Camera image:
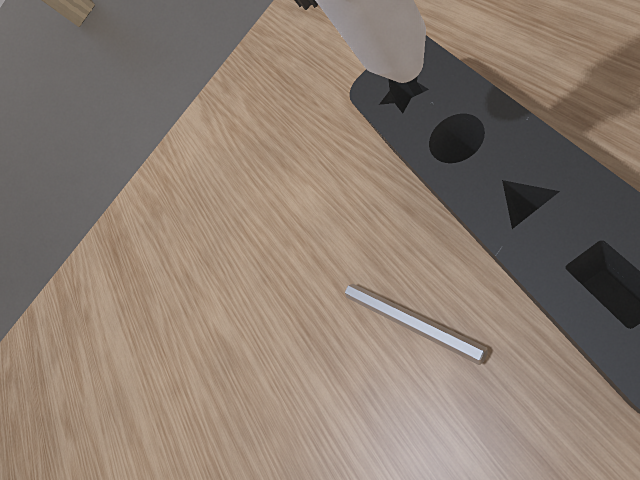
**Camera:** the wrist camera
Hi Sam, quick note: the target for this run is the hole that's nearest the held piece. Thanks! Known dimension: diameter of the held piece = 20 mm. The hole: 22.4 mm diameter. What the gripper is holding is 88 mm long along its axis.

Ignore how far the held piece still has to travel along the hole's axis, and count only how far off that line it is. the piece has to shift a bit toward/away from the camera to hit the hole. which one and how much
away, 3.4 mm
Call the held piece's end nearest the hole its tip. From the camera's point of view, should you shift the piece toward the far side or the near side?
The far side
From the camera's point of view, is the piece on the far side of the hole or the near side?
The near side
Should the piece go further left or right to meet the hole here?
right
